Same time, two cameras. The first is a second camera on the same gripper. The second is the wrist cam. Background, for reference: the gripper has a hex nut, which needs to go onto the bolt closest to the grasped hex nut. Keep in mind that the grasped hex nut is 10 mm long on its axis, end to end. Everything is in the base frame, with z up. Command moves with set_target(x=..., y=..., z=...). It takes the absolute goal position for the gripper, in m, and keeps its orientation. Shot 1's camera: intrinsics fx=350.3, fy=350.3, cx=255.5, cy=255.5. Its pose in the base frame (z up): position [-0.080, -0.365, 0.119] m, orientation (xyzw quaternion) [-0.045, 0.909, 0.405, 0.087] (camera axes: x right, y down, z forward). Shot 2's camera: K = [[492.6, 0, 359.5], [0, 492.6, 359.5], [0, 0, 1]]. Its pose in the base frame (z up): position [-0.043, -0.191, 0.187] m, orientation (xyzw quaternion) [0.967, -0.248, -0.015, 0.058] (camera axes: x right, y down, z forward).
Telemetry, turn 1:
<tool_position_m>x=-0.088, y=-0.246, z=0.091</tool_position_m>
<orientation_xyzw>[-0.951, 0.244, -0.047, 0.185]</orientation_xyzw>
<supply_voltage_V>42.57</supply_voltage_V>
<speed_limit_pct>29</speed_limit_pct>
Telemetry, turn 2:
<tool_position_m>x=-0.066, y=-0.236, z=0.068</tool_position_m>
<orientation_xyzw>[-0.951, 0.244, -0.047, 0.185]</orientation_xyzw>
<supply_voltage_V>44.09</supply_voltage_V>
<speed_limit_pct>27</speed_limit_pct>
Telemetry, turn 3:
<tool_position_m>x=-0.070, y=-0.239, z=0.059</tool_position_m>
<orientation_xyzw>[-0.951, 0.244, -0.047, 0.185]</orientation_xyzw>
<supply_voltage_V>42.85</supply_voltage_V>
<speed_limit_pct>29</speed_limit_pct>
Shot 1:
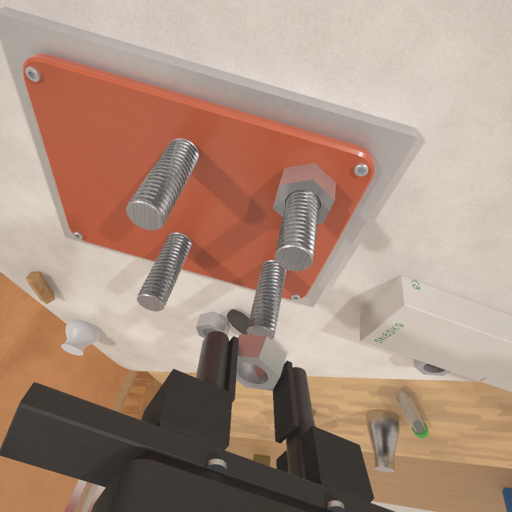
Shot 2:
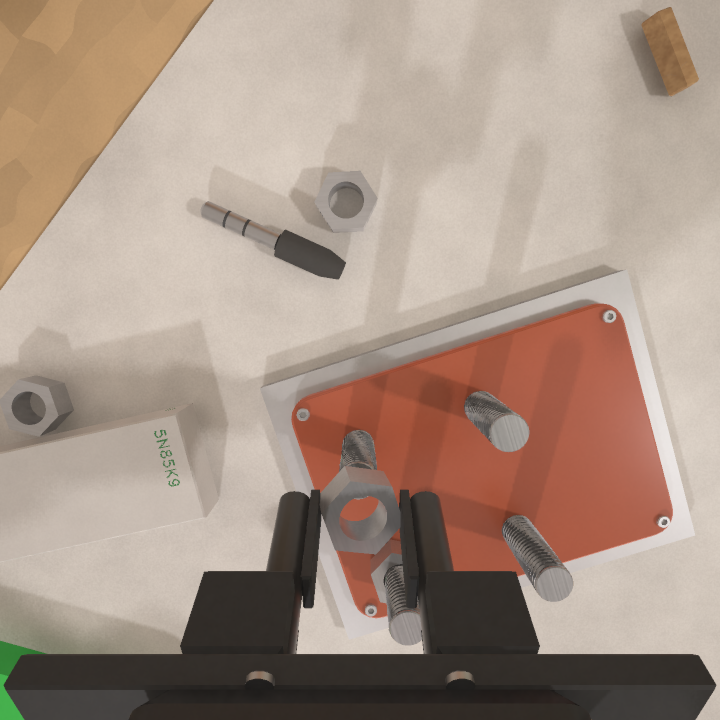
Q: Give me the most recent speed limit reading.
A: 29%
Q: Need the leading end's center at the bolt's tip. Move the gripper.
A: set_target(x=-0.069, y=-0.237, z=0.051)
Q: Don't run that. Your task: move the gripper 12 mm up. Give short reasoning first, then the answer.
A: Now at x=-0.070, y=-0.239, z=0.059
Move by x=0.000, y=0.000, z=0.012
x: -0.070 + 0.000 = -0.070
y: -0.239 + 0.000 = -0.239
z: 0.059 + 0.012 = 0.071
=> set_target(x=-0.070, y=-0.239, z=0.071)
